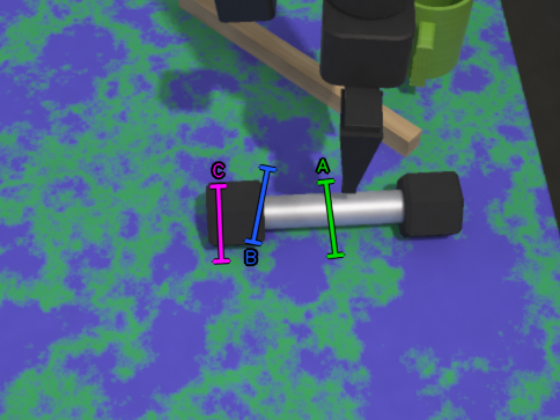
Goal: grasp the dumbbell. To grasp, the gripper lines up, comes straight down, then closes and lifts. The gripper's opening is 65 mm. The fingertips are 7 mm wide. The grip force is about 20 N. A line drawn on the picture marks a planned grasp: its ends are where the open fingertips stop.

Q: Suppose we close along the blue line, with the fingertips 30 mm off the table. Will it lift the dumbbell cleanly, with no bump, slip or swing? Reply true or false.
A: false
